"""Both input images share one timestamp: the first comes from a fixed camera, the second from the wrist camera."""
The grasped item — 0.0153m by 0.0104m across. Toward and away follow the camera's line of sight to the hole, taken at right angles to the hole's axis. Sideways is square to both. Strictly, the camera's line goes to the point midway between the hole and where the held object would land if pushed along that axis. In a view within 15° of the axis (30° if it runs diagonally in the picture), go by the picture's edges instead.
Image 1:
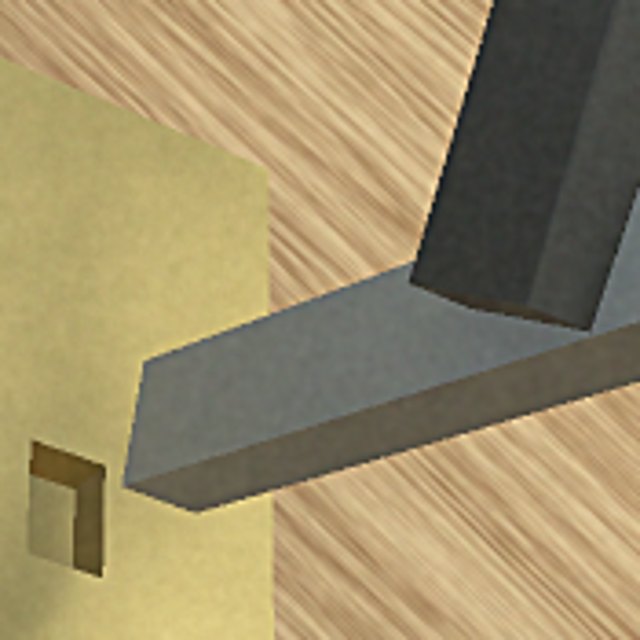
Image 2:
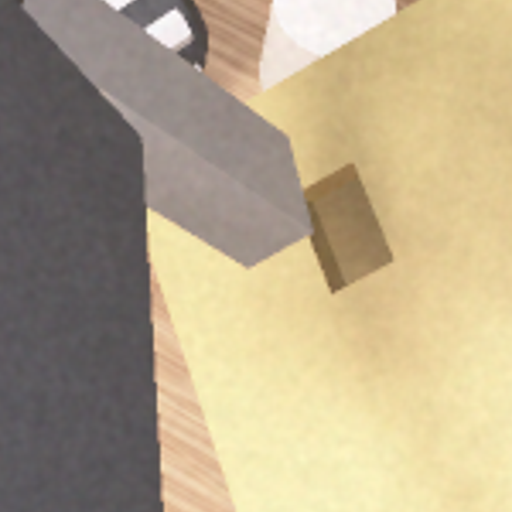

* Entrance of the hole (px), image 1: (66, 508)
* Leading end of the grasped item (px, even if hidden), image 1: (166, 438)
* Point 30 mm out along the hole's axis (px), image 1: (209, 397)
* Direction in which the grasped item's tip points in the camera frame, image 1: [-0.59, 0.22, 0.78]
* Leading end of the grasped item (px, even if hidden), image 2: (271, 203)
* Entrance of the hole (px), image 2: (342, 227)
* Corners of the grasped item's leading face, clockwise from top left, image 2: (233, 175), (288, 143), (311, 232), (253, 264)
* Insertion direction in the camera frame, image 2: [0.46, 0.31, 0.83]
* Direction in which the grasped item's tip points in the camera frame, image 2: [0.55, 0.50, 0.67]
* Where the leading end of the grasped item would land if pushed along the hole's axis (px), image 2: (338, 224)
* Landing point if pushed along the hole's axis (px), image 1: (69, 514)

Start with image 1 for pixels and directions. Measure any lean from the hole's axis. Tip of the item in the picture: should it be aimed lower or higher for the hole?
lower

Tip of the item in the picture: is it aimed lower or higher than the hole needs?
higher

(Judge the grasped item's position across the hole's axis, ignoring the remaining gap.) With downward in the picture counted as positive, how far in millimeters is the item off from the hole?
+0.7 mm

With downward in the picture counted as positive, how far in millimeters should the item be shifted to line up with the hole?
-0.7 mm

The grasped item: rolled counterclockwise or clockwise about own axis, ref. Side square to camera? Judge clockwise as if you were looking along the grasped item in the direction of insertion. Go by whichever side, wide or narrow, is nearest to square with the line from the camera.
Clockwise

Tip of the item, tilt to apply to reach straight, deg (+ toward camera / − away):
11°

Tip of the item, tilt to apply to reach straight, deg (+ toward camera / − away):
11°

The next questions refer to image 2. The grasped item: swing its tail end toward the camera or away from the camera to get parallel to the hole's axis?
Toward

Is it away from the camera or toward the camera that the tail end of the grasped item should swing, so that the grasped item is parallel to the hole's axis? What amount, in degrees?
Toward, 11°

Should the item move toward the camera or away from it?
toward

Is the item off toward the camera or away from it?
away

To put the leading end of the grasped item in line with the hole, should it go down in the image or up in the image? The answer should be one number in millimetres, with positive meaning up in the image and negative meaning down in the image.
-0.3
